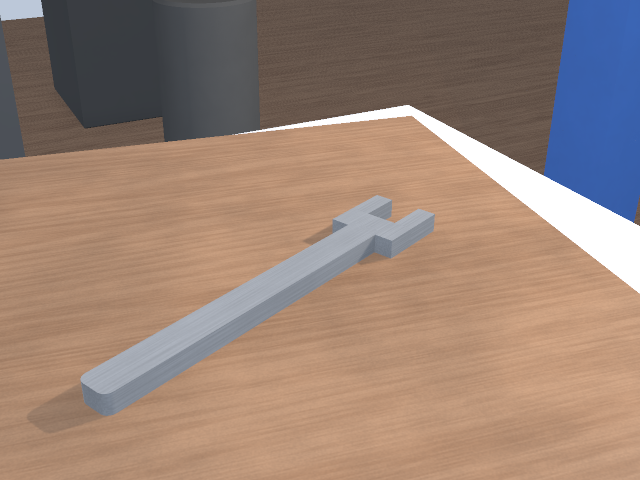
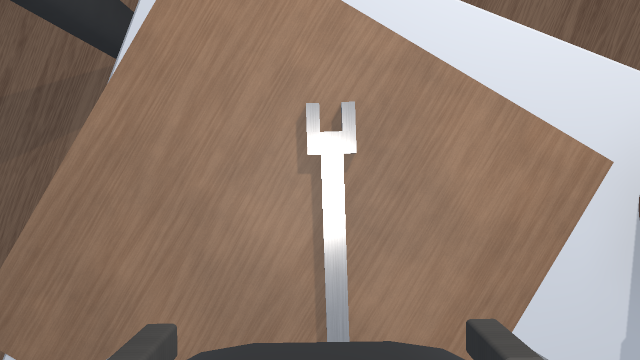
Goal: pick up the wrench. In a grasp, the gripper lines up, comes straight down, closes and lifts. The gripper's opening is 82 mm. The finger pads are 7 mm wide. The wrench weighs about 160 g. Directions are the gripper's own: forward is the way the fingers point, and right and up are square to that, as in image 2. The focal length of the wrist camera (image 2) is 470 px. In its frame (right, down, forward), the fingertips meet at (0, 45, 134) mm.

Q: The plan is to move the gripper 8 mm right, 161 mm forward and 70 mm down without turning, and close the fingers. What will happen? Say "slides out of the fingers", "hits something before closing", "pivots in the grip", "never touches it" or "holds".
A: holds

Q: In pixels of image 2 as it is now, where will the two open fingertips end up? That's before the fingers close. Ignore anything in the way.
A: (269, 358) and (399, 356)

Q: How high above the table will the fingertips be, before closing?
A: 4 mm
